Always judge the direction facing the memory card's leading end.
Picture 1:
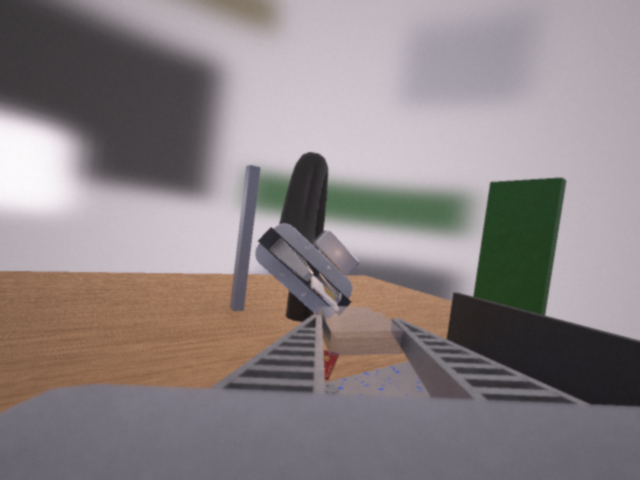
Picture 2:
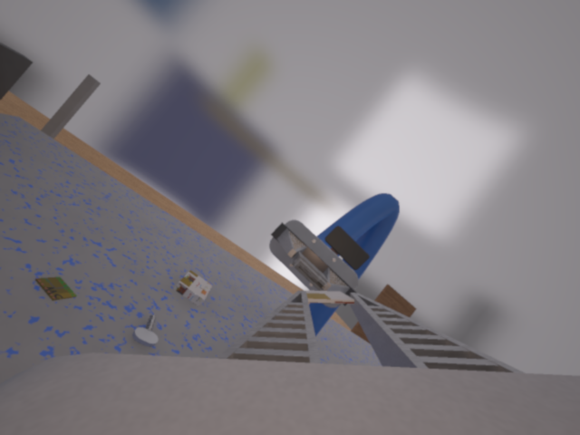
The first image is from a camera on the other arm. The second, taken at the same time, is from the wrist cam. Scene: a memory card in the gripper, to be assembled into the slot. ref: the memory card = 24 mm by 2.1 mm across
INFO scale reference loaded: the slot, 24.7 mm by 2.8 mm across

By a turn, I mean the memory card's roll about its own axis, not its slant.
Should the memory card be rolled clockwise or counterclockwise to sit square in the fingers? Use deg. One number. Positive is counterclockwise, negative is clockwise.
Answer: 0

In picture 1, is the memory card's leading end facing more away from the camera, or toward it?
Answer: Toward
